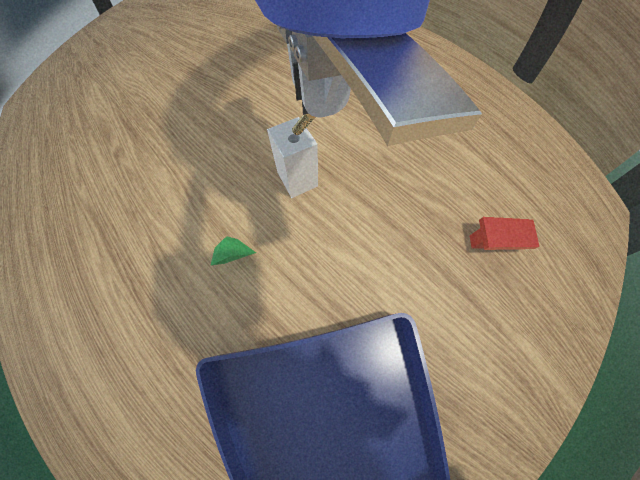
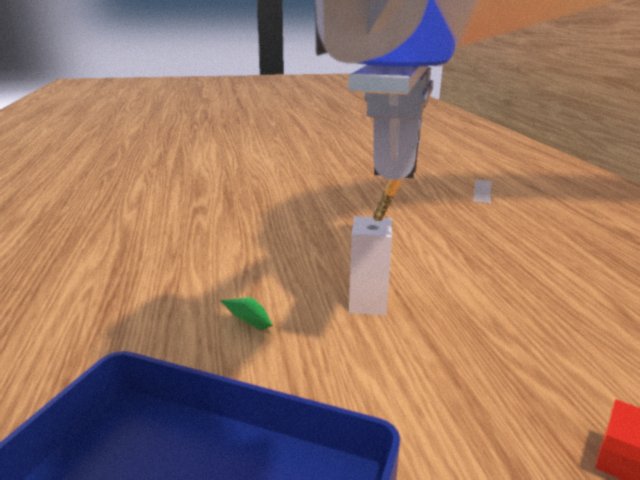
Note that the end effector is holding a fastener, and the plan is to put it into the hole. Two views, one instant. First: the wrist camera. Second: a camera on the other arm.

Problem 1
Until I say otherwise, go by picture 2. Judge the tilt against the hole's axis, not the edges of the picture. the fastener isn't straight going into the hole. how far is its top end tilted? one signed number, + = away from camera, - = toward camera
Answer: -24°
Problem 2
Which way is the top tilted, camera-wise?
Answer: Toward the camera.
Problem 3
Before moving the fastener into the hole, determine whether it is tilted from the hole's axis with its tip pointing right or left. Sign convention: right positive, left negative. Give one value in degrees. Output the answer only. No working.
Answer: -16
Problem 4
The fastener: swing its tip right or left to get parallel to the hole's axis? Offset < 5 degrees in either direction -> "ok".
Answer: Right
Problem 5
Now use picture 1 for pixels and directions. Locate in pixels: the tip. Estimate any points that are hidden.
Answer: [296, 130]
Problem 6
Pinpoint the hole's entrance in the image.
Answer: [294, 138]
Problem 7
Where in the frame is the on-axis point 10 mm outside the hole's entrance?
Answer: [292, 126]
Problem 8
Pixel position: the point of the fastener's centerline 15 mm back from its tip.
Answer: [307, 118]
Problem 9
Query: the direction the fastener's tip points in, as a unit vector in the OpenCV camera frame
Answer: [-0.43, 0.07, 0.90]
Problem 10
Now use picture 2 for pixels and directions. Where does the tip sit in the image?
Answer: [377, 217]
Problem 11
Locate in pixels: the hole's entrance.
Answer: [373, 227]
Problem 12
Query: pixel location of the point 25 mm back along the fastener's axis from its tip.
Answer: [393, 185]
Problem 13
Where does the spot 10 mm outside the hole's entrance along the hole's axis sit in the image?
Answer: [374, 210]
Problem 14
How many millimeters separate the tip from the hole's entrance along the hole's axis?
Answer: 6.1 mm
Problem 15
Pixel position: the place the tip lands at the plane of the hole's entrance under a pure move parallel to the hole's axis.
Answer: [376, 228]
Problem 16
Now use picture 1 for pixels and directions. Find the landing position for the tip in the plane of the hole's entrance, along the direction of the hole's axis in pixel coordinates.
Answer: [297, 137]
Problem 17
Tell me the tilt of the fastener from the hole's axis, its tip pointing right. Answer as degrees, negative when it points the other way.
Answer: -23
